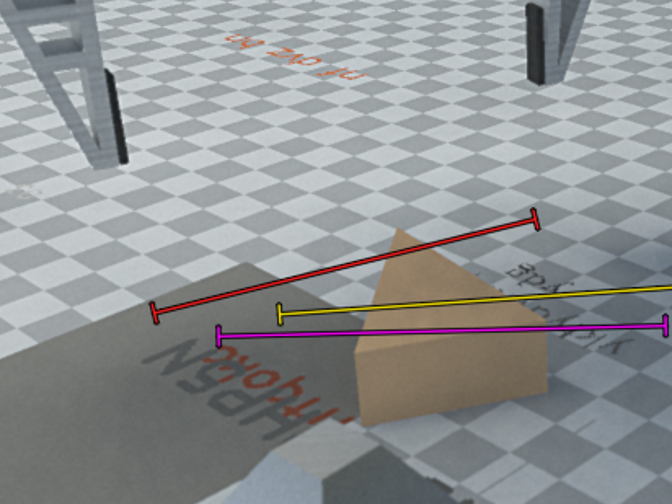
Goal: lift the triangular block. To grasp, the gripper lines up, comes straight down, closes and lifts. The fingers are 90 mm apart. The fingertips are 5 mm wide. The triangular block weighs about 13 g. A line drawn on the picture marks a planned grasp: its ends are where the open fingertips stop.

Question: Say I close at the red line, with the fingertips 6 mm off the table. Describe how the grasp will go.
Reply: The fingers miss it, and close on air.
